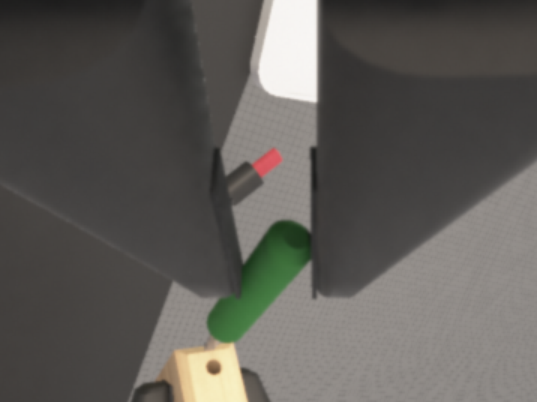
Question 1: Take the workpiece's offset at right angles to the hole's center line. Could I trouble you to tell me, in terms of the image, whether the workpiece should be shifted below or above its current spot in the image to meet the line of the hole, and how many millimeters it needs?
Below, 1.3 mm
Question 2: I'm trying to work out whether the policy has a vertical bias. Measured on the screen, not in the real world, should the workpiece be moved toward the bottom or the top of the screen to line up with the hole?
Bottom
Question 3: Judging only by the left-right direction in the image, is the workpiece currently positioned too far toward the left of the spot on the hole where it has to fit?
Yes
